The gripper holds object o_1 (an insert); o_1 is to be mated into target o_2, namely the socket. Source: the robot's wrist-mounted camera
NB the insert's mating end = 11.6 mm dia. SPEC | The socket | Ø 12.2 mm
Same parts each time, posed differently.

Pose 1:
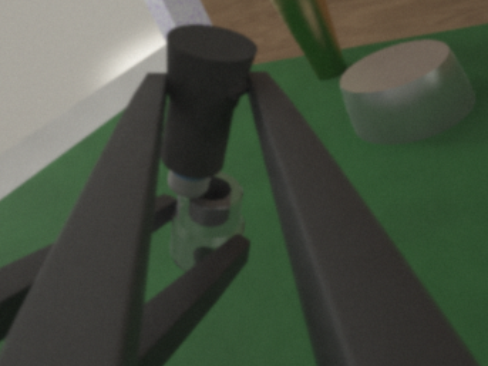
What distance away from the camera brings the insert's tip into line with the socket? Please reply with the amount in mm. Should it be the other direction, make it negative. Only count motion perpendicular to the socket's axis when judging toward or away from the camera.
3.8
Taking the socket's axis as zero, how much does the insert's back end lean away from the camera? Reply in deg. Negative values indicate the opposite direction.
-3
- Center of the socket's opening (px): (210, 187)

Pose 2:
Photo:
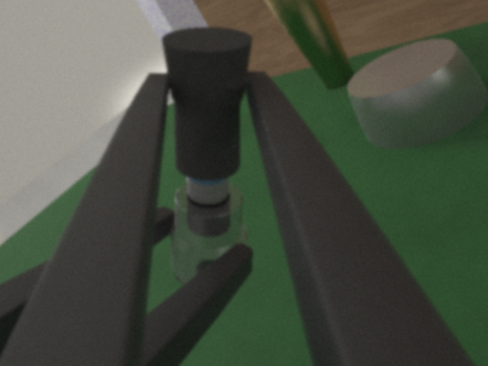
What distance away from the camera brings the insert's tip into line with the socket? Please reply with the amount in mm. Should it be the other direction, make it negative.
0.0
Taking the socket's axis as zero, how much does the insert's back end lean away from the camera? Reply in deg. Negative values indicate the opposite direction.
0
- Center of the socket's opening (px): (208, 195)

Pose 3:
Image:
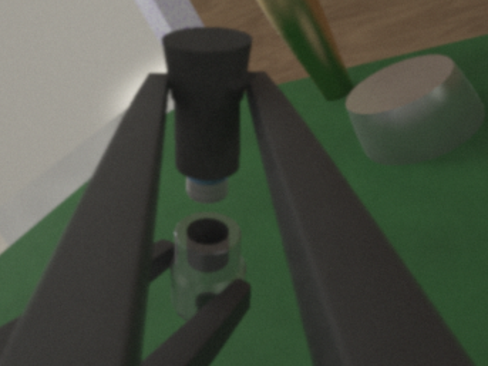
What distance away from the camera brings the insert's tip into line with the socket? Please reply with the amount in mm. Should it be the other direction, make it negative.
0.0
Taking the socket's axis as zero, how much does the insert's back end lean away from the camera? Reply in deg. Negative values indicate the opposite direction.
0
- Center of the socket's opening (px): (207, 231)

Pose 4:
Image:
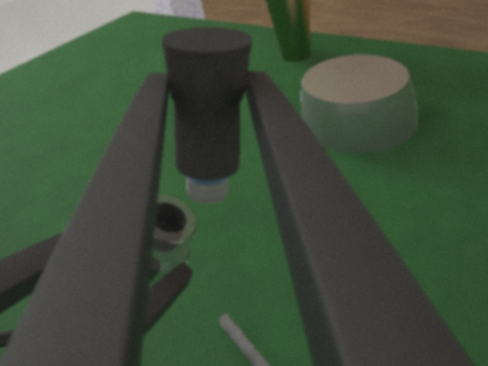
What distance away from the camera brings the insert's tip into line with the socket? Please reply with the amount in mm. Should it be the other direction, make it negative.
11.1
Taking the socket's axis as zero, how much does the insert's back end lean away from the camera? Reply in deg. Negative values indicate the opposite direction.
8
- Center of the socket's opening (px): (168, 217)

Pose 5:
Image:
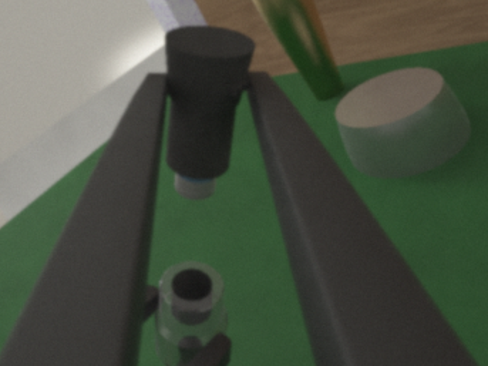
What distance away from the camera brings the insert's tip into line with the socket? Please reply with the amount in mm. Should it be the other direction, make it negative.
-4.2
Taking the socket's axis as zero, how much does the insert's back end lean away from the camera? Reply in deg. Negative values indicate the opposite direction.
0
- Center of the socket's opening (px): (192, 284)

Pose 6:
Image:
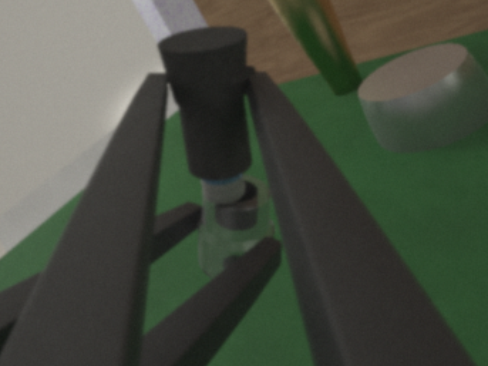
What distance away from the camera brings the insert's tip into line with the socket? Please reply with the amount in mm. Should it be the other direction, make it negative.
2.9
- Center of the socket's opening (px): (236, 190)

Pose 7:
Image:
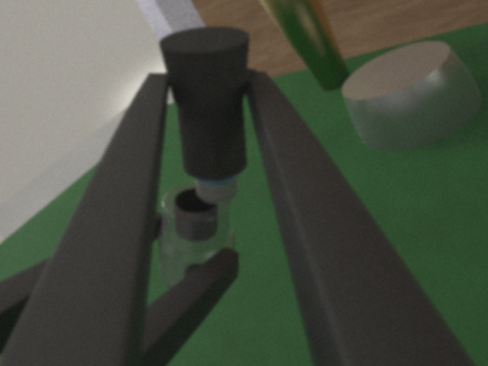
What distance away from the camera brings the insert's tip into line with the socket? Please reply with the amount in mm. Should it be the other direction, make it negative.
0.1
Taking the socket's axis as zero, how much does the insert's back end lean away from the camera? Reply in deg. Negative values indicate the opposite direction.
0
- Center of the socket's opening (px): (196, 200)

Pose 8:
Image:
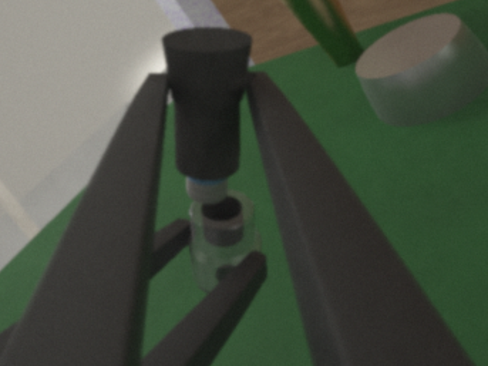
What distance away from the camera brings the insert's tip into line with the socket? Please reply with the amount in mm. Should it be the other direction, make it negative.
5.7
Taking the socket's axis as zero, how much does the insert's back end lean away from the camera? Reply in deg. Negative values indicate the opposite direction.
3
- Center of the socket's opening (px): (221, 207)
